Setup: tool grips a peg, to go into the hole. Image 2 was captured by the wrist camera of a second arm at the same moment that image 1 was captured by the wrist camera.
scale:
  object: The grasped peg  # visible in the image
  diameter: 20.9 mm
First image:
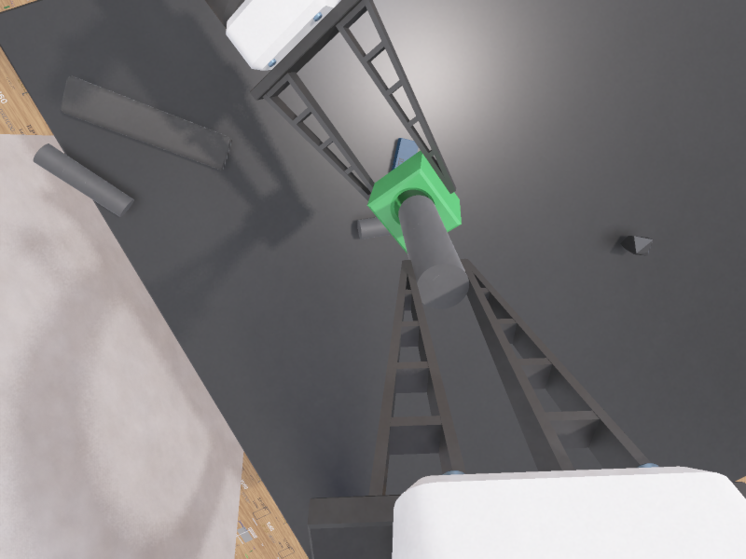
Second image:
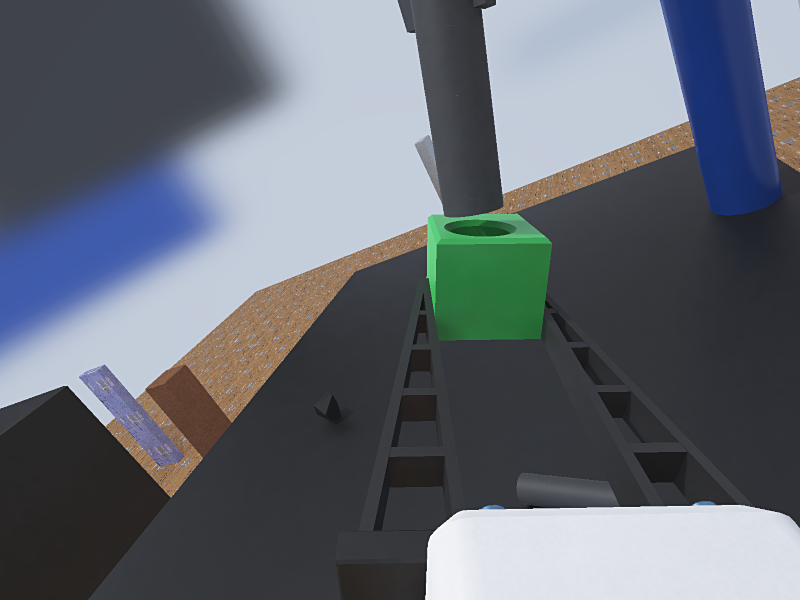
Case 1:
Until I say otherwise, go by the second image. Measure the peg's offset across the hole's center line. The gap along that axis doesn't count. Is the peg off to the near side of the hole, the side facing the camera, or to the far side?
far
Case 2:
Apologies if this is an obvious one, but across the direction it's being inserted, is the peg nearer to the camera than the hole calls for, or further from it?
further
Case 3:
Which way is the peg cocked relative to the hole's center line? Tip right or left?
right
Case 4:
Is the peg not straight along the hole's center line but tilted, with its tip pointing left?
no
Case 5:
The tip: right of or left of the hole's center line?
left
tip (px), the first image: (417, 213)
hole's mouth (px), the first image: (412, 208)
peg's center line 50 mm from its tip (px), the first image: (431, 254)
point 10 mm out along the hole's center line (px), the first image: (411, 216)
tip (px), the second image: (473, 210)
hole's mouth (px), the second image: (479, 227)
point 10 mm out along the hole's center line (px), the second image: (481, 198)
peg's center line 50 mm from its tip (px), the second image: (452, 53)
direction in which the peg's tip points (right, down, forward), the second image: [0.19, 0.93, 0.33]
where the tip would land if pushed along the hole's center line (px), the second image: (472, 226)
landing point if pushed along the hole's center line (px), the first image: (417, 208)
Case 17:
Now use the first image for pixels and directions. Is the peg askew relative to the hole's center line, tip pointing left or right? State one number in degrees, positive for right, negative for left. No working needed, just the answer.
-10
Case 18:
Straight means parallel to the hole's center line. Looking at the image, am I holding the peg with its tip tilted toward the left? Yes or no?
Yes
